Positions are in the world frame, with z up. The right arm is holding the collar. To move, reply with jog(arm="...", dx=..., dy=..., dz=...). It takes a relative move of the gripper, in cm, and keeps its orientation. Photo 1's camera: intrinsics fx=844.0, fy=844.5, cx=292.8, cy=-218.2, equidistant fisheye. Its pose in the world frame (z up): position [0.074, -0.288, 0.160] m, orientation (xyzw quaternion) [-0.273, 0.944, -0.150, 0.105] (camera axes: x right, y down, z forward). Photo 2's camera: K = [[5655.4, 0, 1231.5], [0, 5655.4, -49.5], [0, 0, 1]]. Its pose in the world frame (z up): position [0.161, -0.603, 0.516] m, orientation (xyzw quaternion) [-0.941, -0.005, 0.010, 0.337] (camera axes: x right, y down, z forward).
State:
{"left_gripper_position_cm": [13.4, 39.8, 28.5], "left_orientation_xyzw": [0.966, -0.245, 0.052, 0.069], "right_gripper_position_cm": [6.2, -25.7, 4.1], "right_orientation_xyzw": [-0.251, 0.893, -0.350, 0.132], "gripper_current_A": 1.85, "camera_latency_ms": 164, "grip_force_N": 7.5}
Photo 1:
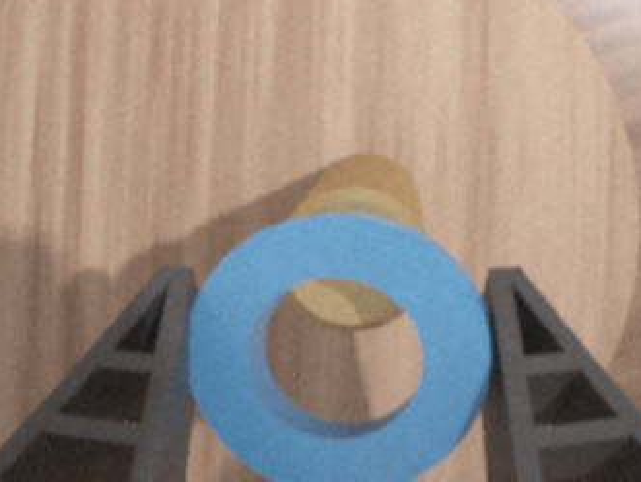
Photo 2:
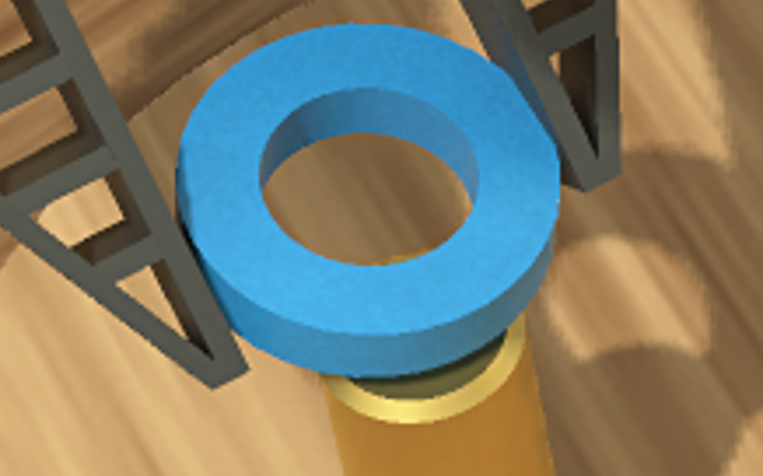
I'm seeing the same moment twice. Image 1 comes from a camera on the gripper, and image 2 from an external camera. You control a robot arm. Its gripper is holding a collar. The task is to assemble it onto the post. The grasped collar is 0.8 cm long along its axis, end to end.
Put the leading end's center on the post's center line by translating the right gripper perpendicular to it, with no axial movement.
jog(arm="right", dx=0.6, dy=-1.0, dz=0.0)

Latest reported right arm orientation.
[-0.251, 0.893, -0.350, 0.132]
